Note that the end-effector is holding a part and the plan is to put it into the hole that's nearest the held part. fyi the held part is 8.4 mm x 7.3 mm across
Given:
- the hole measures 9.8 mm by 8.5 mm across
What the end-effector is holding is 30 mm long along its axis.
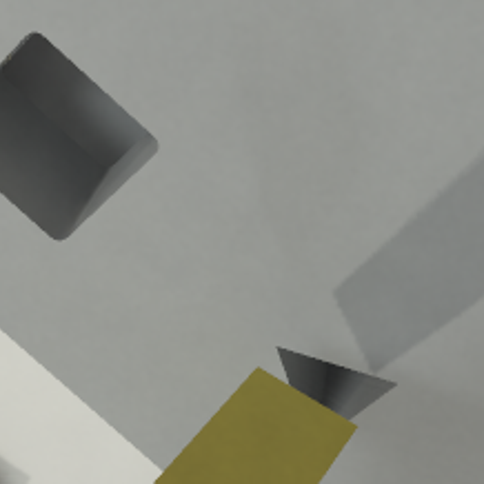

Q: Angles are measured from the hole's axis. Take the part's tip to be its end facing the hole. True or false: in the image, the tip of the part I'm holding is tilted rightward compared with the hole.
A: True
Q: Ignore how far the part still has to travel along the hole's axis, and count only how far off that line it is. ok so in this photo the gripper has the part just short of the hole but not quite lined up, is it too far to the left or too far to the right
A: too far to the left
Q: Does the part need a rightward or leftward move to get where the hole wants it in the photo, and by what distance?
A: Rightward, 1.8 mm
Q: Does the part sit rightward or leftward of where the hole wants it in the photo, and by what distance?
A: Leftward, 1.8 mm
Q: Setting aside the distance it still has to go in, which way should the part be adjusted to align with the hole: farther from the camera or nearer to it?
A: Farther
